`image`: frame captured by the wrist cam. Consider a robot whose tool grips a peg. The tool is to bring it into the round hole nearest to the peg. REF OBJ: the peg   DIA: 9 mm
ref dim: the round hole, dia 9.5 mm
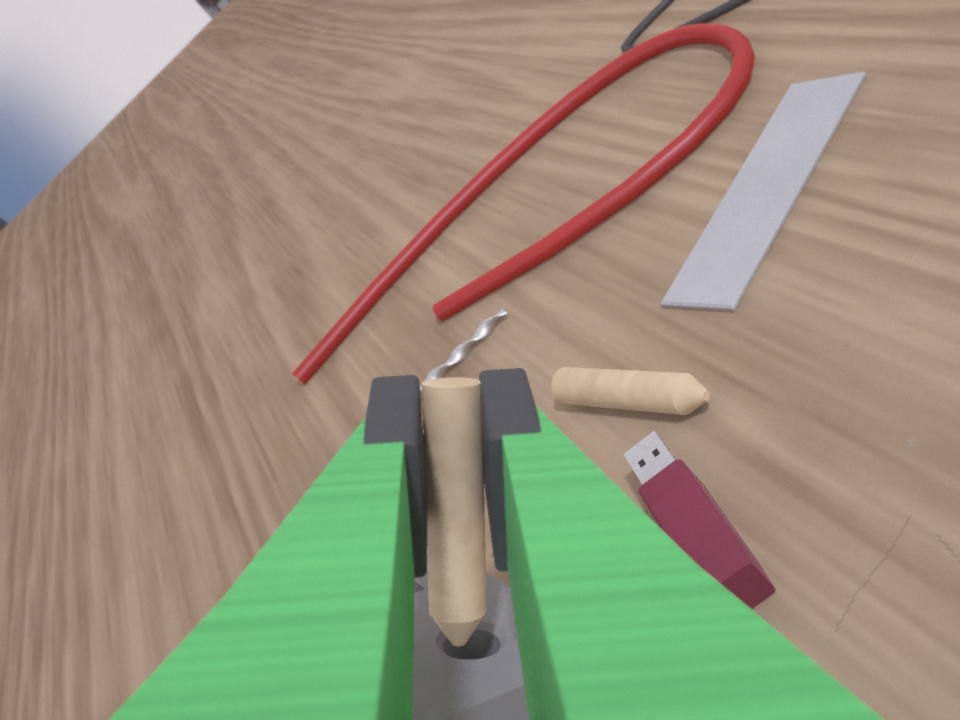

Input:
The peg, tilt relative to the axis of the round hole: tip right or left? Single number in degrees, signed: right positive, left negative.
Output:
-1.0
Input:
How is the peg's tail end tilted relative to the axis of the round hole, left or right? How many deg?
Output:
1.0° right
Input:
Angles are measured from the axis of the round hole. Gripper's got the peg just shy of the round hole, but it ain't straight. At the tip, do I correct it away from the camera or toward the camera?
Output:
Away
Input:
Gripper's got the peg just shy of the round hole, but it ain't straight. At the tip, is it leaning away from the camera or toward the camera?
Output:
Toward
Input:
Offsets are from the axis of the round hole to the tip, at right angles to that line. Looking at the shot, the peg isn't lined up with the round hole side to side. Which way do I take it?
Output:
Right
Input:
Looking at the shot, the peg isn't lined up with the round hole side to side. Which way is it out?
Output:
Left
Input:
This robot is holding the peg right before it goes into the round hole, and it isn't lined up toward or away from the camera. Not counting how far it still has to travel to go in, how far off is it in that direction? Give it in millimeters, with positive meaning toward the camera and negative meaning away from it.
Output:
+3.4 mm
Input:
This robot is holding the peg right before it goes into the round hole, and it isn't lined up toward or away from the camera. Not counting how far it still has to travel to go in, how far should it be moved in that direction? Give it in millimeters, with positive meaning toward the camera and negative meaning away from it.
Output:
-3.4 mm
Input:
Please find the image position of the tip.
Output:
[458, 643]
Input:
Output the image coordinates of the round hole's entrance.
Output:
[471, 639]
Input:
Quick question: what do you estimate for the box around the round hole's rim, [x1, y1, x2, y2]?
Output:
[442, 624, 500, 656]
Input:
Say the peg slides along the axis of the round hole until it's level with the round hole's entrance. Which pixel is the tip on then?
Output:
[459, 651]
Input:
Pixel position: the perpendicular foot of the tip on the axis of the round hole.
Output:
[470, 630]
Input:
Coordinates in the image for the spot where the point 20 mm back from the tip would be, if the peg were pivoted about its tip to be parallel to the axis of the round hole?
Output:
[453, 525]
